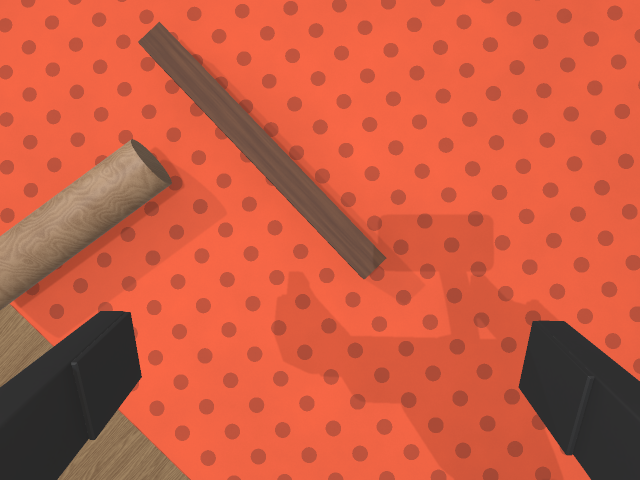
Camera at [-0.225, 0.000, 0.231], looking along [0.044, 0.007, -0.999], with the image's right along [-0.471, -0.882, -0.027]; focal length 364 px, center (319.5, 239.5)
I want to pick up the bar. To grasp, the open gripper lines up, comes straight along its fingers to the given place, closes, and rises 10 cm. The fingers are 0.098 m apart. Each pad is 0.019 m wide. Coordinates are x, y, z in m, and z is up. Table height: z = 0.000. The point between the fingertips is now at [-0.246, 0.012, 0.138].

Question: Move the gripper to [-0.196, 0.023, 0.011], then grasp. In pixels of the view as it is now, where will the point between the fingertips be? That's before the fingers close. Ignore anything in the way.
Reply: [273, 228]

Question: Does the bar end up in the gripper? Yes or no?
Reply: No
